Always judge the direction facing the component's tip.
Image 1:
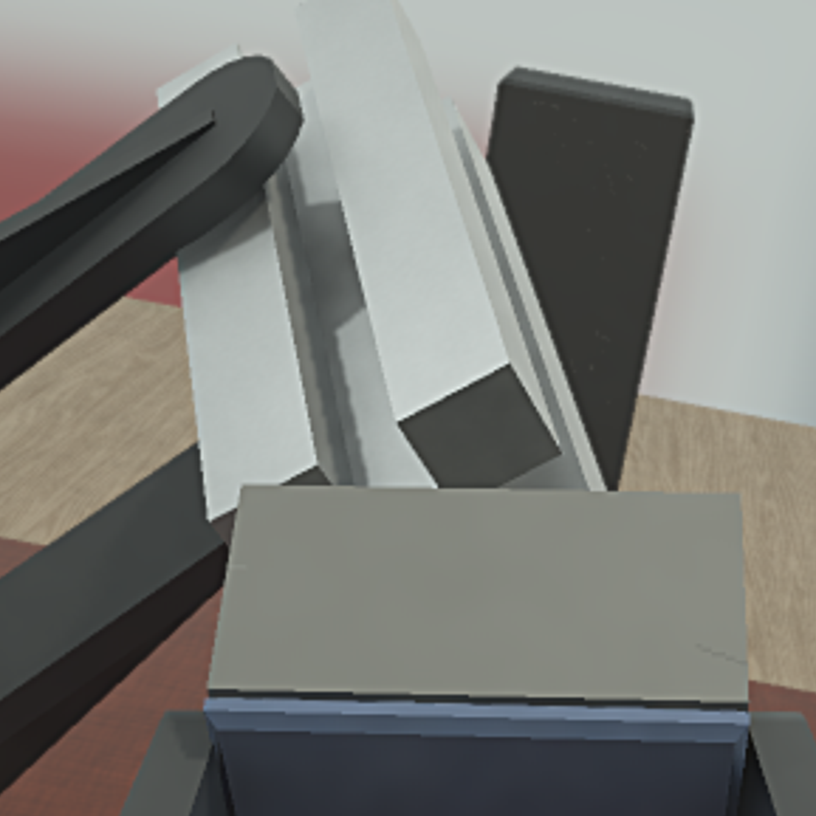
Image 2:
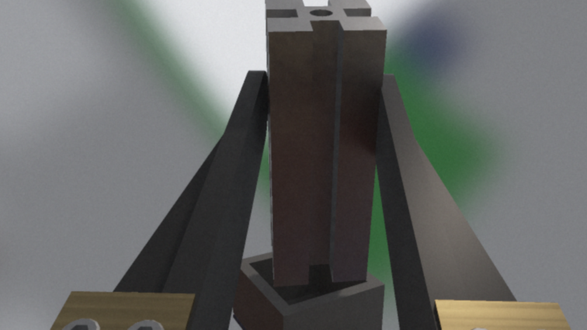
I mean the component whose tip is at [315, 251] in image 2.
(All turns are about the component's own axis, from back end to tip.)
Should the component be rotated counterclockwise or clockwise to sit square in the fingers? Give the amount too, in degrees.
Counterclockwise, 7.7 degrees

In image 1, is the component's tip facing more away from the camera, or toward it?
Toward

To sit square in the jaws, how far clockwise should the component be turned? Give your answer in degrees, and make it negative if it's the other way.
-7.7
